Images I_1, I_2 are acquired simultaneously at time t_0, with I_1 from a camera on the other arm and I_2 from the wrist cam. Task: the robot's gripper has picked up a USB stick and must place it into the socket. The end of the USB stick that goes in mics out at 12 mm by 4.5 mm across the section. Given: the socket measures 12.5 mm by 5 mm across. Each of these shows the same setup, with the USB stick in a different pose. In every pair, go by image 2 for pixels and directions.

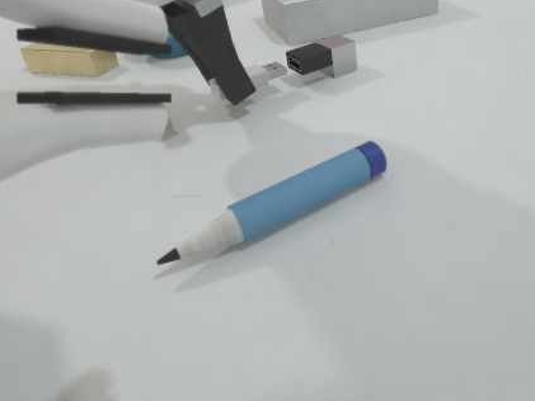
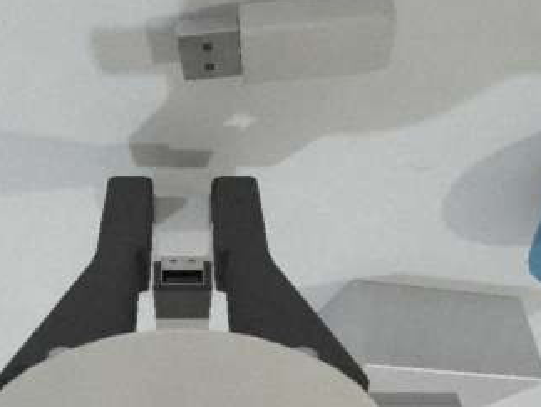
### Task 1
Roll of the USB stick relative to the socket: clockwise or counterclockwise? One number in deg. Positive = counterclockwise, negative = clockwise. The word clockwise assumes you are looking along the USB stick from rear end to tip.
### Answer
0
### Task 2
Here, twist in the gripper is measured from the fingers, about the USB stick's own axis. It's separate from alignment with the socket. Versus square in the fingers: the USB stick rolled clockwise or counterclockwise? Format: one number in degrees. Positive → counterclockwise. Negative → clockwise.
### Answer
0
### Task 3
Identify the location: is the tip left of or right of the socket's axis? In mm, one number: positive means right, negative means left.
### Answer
0.0
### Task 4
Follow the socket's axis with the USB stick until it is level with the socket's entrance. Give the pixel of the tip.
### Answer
x=182, y=276

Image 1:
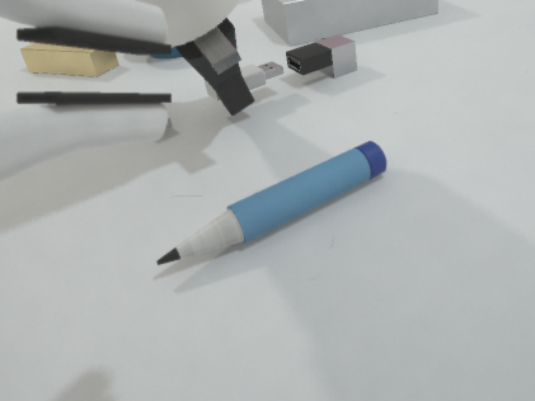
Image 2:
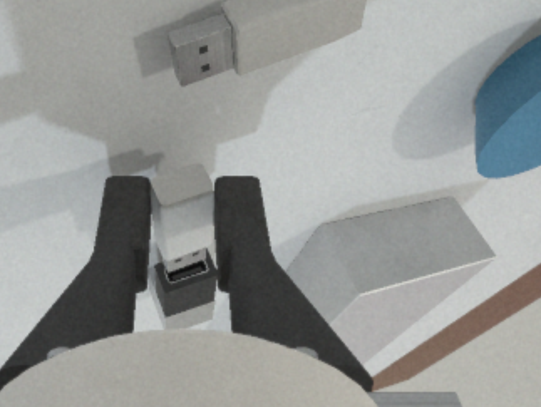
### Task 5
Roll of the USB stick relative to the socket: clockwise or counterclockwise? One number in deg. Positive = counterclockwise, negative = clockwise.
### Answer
2
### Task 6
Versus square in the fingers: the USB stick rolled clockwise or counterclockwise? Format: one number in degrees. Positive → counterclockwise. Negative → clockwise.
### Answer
22
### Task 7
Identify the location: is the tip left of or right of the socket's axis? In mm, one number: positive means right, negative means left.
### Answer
-0.7
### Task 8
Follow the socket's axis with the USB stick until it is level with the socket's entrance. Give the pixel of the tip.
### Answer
x=183, y=275

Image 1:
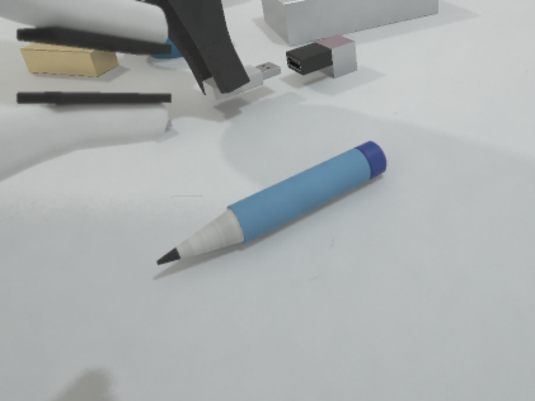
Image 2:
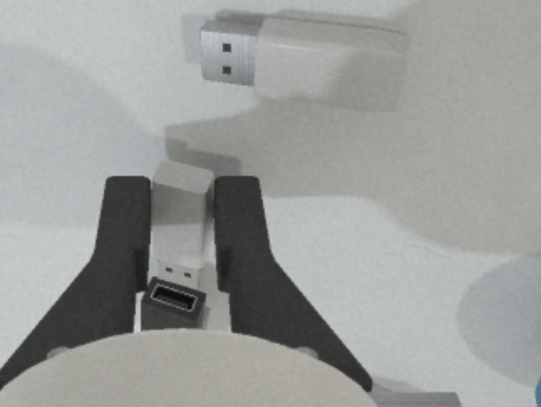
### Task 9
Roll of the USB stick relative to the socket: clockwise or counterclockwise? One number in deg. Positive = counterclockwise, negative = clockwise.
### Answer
1
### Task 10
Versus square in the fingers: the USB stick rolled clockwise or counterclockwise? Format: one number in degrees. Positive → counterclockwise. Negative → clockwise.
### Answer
-18
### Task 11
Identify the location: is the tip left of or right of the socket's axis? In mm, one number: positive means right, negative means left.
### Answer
1.4
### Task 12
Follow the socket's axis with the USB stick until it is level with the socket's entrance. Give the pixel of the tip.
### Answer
x=178, y=301
